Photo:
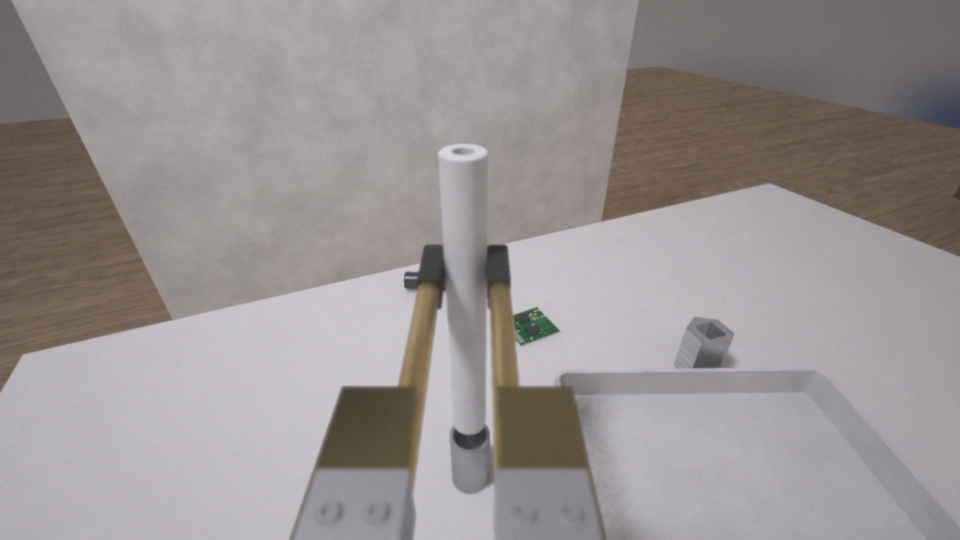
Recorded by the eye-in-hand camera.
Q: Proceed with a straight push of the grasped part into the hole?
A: Yes. It's lined up and straight, so slide it straight in.
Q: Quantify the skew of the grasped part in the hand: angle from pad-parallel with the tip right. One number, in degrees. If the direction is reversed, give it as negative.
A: 0
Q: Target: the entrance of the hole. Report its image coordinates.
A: (469, 434)
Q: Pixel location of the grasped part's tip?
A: (469, 420)
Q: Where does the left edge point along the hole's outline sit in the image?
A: (452, 435)
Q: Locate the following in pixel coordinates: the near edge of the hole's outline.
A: (470, 449)
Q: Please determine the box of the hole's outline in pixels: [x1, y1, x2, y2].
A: [452, 420, 486, 449]
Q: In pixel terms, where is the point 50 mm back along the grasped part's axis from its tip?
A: (467, 337)
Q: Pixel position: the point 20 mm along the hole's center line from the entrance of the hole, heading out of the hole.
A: (469, 406)
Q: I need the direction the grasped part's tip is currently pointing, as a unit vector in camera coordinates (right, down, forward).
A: [0.00, 0.83, 0.56]
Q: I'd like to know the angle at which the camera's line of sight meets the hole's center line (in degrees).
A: 36°
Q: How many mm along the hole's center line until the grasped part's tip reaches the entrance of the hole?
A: 10.2 mm
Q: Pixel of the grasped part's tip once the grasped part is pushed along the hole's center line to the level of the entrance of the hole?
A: (469, 434)
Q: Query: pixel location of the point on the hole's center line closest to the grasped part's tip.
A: (469, 420)
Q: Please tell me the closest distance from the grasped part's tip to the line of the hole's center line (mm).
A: 0.0 mm
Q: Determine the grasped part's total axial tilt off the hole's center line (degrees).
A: 0°
